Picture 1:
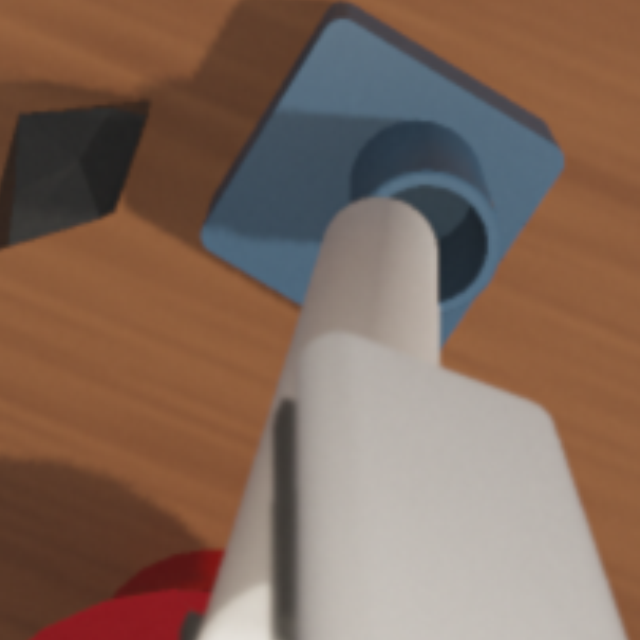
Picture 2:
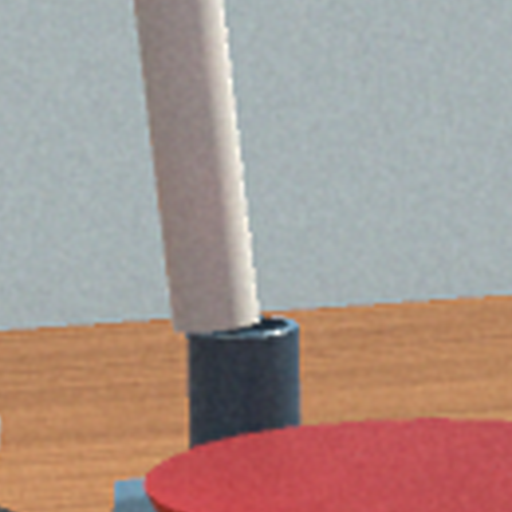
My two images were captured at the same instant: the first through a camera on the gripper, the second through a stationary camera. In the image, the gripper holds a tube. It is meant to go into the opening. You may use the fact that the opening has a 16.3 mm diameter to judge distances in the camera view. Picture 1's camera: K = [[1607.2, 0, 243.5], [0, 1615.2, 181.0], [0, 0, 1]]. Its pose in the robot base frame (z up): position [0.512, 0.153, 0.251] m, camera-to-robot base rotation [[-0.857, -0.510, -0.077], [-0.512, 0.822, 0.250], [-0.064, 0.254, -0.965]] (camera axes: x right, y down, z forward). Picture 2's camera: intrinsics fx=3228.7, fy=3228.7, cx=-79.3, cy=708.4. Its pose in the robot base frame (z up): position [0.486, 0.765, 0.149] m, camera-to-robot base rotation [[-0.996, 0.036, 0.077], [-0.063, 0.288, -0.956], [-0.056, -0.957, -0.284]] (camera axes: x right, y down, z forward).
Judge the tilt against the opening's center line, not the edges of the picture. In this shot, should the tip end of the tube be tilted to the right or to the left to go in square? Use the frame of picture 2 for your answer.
It should be tilted to the left.
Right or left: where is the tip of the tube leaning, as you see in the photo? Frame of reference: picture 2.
right
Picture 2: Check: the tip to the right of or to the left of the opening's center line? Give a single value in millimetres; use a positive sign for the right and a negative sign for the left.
-4.6
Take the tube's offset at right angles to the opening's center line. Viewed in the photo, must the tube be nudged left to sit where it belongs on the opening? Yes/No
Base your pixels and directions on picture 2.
No
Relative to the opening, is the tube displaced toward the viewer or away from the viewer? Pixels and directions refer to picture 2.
Toward the viewer
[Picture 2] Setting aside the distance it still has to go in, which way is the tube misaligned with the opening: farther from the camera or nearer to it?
Nearer
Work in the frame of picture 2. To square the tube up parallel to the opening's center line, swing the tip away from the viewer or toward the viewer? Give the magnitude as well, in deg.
3° away
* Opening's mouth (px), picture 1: [425, 245]
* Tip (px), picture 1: [378, 254]
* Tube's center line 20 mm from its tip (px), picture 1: [373, 290]
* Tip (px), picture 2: [216, 325]
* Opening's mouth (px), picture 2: [242, 325]
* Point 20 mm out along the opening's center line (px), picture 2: [239, 211]
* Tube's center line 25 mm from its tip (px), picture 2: [199, 182]
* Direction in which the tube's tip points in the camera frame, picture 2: [0.14, 0.96, 0.23]
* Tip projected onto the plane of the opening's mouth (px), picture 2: [216, 330]
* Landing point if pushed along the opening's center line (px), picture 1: [378, 252]
